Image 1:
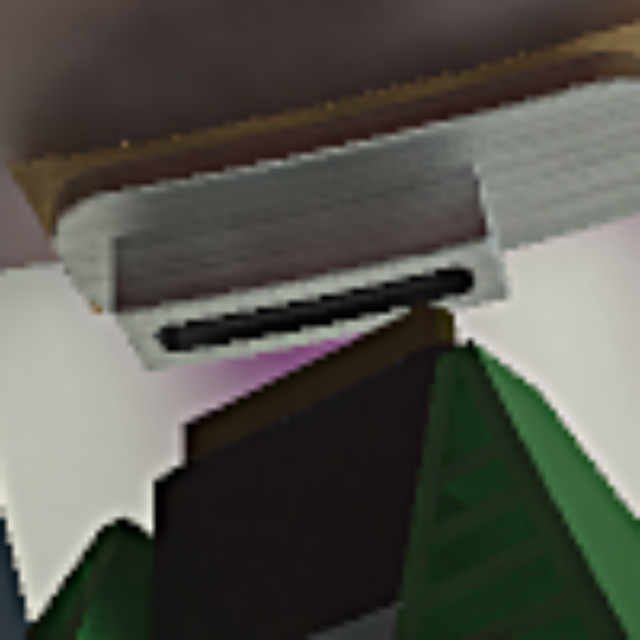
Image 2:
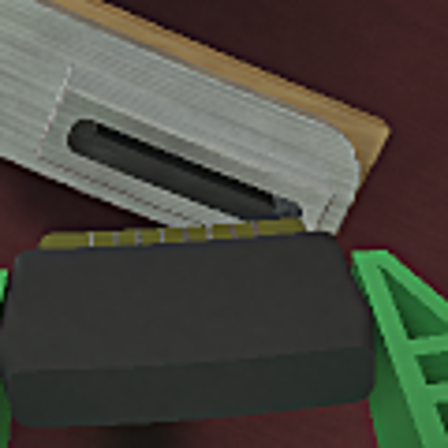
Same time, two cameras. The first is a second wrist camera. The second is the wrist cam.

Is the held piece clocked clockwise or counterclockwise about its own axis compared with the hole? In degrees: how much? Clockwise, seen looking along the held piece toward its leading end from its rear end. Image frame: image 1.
27° counterclockwise
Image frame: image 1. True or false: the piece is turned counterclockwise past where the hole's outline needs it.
True
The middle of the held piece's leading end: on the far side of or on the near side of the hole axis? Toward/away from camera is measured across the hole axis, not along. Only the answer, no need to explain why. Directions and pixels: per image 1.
near side
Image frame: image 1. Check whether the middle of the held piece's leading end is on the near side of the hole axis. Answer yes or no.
yes
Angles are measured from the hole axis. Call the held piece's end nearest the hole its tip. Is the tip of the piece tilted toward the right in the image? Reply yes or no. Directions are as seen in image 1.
yes
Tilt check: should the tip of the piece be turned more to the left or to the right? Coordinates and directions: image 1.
left
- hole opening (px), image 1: (314, 312)
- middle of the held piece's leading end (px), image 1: (313, 375)
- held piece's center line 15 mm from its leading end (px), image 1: (321, 502)
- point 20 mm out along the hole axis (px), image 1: (333, 469)
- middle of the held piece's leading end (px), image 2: (173, 243)
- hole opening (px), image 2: (186, 179)
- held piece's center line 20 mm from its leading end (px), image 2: (185, 330)
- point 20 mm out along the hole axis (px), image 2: (191, 246)
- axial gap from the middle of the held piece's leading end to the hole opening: 11.3 mm
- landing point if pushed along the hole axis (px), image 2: (172, 205)
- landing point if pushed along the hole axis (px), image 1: (303, 289)
